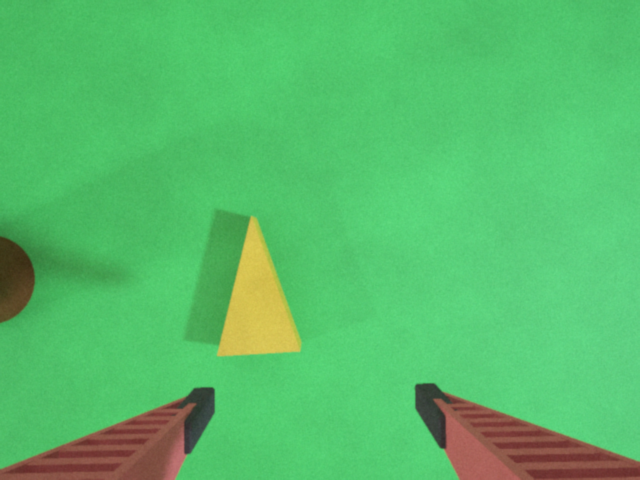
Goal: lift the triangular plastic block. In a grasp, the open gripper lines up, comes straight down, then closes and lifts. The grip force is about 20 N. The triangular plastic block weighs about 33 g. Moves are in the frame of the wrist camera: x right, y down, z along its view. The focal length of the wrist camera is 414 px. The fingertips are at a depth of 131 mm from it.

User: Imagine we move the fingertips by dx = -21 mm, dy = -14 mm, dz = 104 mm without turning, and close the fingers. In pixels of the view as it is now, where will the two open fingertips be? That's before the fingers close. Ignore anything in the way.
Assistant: (224, 305) and (335, 303)

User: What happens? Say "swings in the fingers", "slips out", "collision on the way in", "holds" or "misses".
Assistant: holds

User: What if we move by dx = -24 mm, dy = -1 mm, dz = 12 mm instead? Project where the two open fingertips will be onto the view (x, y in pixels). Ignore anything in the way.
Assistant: (154, 384) and (337, 381)
